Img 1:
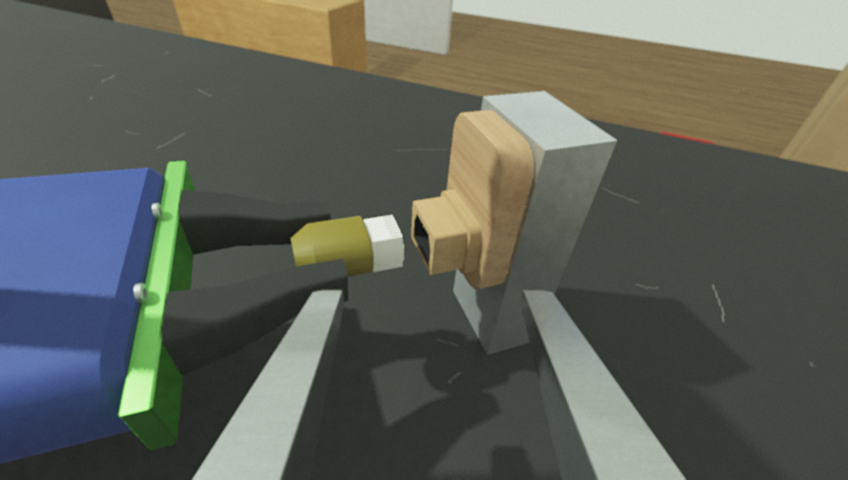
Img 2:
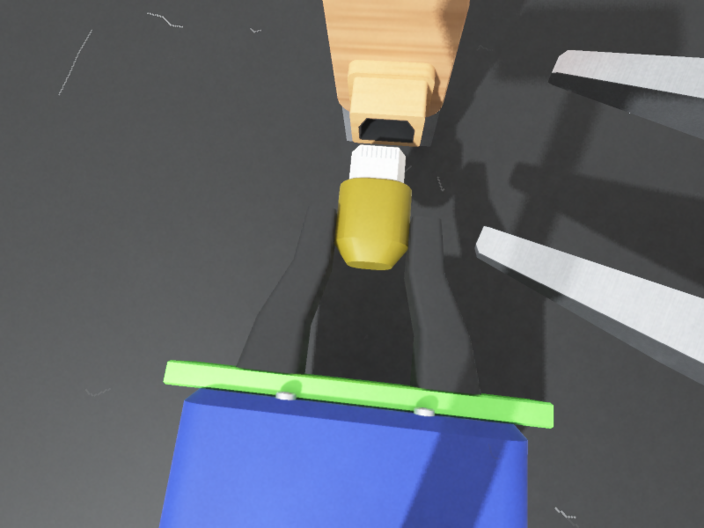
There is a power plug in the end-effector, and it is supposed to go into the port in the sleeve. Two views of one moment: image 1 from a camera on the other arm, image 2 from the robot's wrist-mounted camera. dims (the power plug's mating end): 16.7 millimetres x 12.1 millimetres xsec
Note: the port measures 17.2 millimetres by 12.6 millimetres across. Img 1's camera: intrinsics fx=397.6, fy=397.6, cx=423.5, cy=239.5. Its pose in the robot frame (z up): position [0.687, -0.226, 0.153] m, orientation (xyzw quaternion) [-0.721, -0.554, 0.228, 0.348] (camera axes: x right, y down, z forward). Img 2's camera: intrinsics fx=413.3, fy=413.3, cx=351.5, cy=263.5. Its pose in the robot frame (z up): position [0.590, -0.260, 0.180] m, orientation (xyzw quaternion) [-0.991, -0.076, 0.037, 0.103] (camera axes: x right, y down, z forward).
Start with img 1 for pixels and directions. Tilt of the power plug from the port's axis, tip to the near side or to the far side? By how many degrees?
far side, 1°
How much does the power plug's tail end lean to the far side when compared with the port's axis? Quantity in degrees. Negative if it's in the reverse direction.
-1
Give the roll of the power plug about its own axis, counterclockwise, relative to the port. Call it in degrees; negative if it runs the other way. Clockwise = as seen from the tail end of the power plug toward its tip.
-2
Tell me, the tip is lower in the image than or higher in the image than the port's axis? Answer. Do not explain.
higher
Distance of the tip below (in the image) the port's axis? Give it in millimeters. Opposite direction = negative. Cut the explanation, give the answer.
-1.5
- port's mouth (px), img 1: [421, 237]
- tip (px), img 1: [396, 238]
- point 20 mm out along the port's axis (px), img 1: [368, 247]
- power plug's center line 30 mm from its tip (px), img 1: [311, 253]
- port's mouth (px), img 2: [386, 130]
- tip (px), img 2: [378, 155]
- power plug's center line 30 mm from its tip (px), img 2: [370, 247]
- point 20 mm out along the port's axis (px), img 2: [380, 189]
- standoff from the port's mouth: 9.0 mm
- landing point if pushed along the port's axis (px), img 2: [381, 129]
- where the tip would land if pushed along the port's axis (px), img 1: [420, 233]
